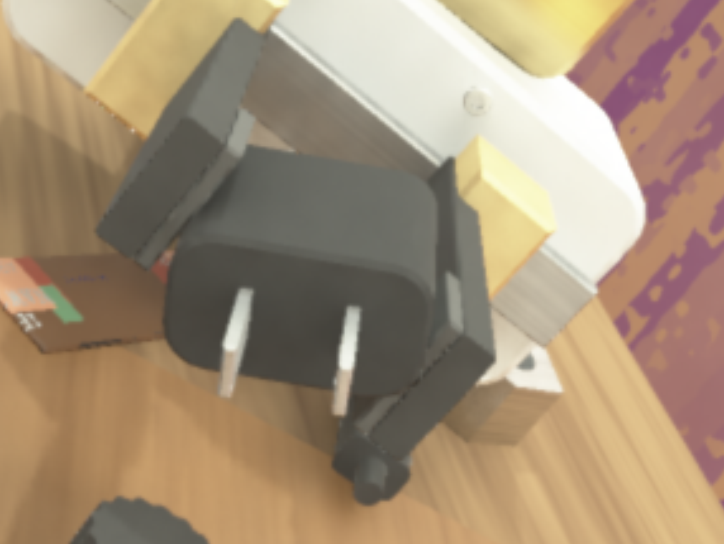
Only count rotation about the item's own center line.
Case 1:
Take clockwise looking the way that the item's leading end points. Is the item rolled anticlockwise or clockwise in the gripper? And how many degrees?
30° clockwise
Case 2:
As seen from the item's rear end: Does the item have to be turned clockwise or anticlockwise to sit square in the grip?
Anticlockwise
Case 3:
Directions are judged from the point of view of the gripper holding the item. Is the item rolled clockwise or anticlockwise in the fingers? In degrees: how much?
30° clockwise
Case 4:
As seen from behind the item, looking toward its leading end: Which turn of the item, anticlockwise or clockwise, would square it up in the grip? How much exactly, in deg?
30° anticlockwise
